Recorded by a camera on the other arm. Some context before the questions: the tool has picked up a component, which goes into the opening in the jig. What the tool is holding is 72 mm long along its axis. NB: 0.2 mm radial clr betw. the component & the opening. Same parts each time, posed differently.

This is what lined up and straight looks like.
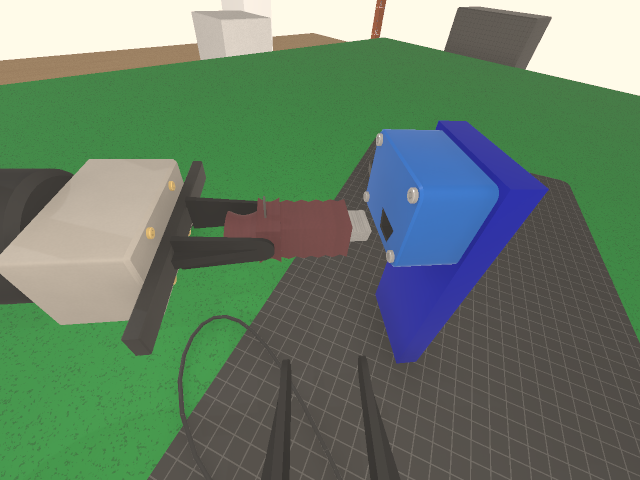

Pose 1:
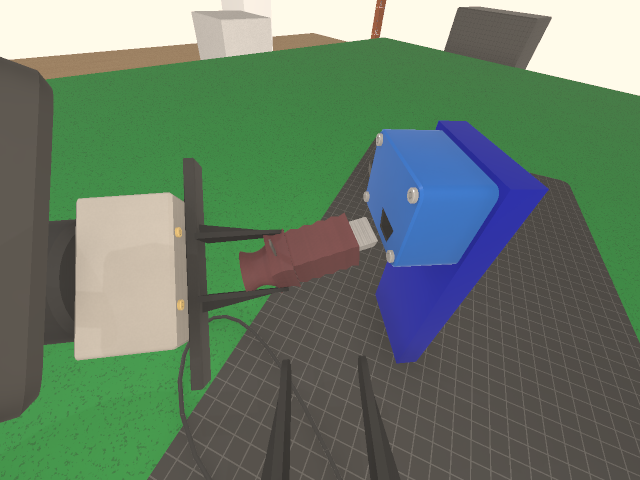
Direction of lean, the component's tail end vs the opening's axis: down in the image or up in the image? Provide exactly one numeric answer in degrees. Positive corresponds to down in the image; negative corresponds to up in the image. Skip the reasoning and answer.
15.3
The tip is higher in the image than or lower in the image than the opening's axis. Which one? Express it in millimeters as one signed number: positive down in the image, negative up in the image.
3.5
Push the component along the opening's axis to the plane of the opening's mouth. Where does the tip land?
(383, 232)
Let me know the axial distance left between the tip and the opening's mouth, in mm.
6.8 mm

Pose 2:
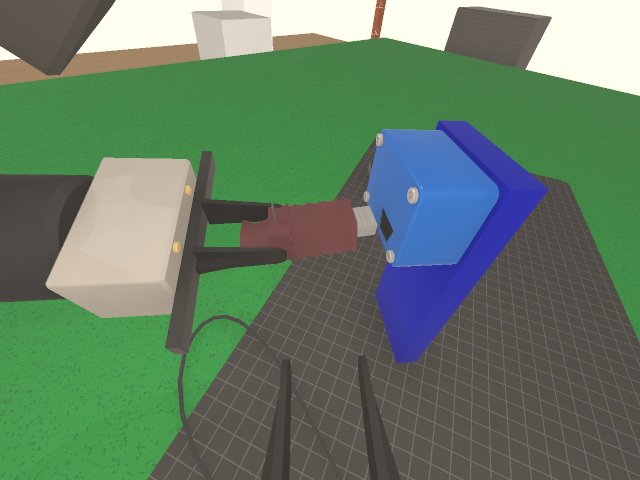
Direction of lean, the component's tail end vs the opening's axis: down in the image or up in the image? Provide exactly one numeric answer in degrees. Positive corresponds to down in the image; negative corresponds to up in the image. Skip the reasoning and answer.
5.9
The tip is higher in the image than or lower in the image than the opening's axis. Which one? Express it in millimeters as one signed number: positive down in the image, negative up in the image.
-2.8
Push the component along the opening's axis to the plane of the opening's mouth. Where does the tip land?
(381, 221)
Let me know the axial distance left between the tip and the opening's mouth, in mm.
5.1 mm

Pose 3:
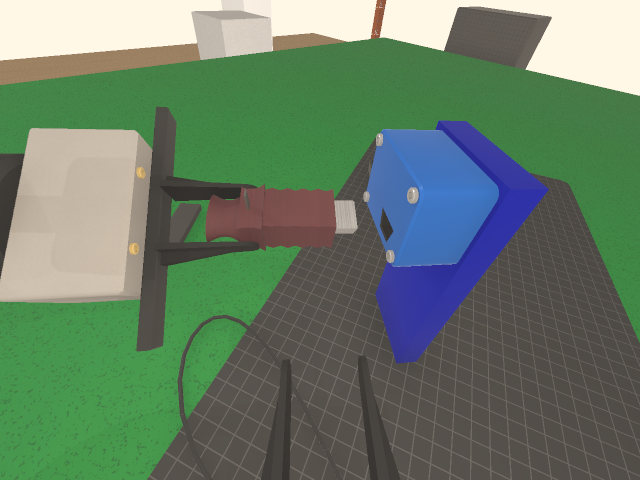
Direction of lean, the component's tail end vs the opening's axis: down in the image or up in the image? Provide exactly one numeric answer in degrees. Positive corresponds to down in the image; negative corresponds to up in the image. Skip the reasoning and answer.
-2.0
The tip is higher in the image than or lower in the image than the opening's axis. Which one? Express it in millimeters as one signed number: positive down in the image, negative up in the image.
-4.2
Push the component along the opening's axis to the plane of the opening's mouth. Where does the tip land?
(387, 218)
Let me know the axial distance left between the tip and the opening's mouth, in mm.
18.2 mm

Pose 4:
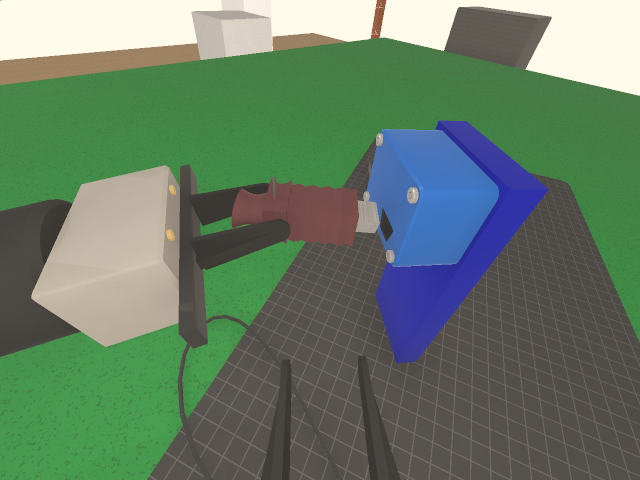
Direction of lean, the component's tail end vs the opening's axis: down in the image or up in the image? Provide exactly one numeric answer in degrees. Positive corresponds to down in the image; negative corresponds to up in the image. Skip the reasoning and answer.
-6.3
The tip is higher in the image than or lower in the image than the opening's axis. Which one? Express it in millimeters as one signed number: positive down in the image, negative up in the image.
-3.9
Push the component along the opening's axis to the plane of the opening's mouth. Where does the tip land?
(387, 219)
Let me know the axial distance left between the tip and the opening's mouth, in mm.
6.4 mm

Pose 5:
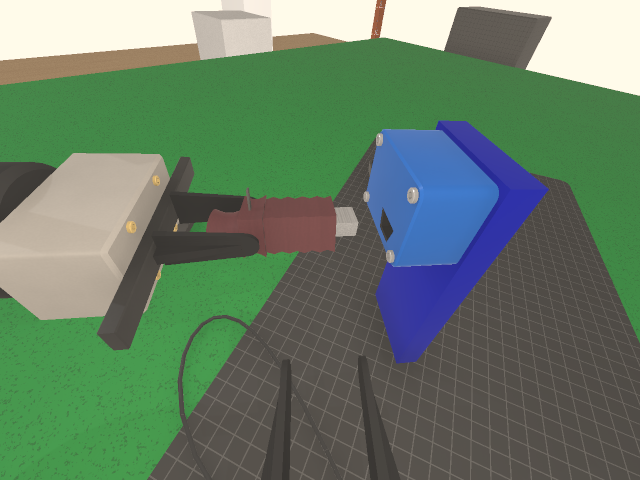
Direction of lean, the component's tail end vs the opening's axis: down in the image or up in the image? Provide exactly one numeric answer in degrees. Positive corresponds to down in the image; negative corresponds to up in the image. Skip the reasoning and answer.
0.3
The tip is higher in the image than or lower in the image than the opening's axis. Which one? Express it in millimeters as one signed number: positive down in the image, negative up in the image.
-2.6
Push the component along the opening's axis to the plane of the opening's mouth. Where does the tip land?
(387, 221)
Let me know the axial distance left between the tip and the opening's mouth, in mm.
17.8 mm

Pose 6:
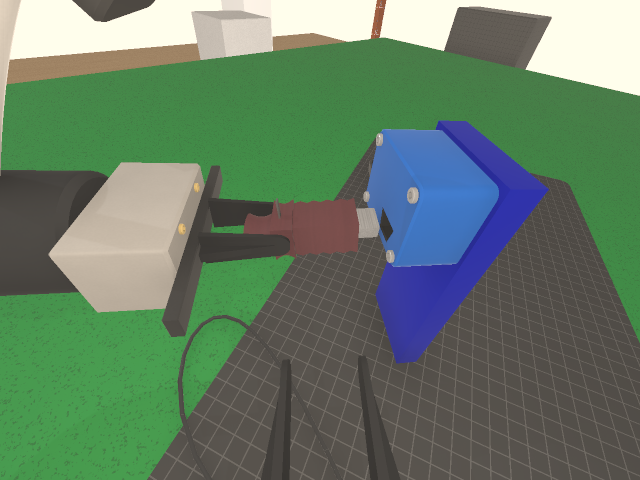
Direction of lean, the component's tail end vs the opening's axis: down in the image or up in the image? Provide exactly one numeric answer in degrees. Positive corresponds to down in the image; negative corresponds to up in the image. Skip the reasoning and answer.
1.8
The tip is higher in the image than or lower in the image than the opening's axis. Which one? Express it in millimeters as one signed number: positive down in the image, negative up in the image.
-1.6
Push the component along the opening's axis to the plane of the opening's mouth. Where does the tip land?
(382, 223)
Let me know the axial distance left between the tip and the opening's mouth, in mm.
3.3 mm

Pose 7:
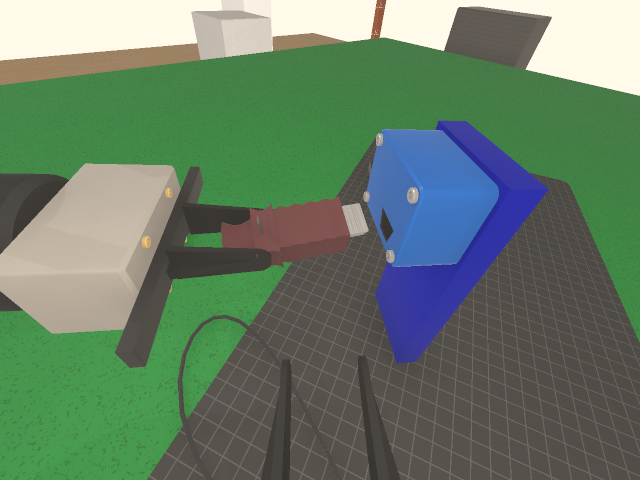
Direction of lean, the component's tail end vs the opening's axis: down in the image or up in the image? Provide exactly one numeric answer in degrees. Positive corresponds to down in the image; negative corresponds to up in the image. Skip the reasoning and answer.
8.6
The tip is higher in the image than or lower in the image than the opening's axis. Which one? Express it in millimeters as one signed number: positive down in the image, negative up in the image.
-3.2
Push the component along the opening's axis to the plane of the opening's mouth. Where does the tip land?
(385, 220)
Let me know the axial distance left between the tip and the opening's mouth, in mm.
12.6 mm
